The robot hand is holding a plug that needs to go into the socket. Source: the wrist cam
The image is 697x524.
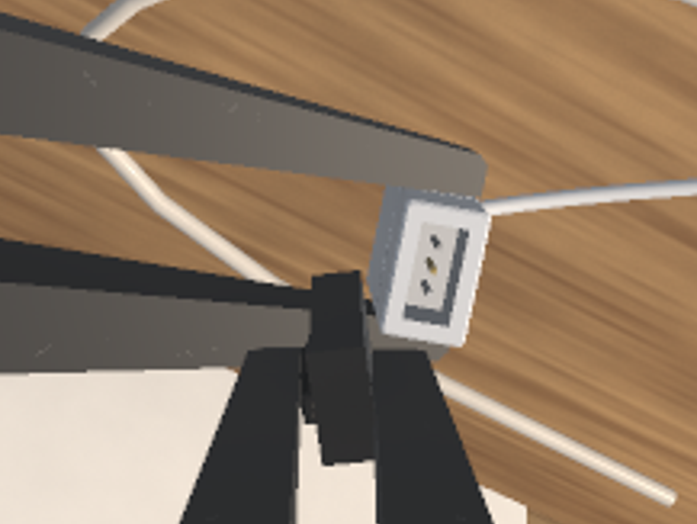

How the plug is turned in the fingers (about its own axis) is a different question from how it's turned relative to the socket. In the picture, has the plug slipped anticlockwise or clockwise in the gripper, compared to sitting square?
anticlockwise
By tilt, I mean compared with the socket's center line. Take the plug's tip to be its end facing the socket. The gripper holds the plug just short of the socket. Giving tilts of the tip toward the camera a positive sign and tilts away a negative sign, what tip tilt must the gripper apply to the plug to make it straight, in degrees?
-12°
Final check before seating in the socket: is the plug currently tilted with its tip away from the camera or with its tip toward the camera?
It is tilted with its tip 12° toward the camera.
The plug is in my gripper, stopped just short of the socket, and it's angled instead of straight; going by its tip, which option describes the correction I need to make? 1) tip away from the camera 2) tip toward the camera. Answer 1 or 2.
1
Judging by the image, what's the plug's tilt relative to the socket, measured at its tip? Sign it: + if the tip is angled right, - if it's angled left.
7°
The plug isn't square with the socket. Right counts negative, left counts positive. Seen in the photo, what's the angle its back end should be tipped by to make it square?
-7°
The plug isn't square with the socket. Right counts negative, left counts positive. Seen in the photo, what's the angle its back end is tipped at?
7°
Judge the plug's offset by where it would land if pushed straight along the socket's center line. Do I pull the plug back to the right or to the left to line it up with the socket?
right
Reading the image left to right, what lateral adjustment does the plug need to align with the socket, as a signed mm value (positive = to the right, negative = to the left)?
+12 mm
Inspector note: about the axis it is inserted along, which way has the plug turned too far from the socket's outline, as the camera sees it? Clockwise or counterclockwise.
counterclockwise
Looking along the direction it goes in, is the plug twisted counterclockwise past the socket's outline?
Yes.
